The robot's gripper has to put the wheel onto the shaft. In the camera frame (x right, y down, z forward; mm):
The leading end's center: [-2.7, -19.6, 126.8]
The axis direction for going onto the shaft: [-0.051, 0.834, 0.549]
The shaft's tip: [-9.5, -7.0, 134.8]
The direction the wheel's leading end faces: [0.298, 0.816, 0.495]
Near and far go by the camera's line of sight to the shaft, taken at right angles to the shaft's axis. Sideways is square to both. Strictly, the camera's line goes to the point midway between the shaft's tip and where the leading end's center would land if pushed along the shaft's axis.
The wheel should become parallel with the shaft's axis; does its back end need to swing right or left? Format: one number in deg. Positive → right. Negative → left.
+20
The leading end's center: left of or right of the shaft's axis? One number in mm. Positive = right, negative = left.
+6.0
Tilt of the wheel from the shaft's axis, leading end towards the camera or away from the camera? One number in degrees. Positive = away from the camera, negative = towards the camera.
-3
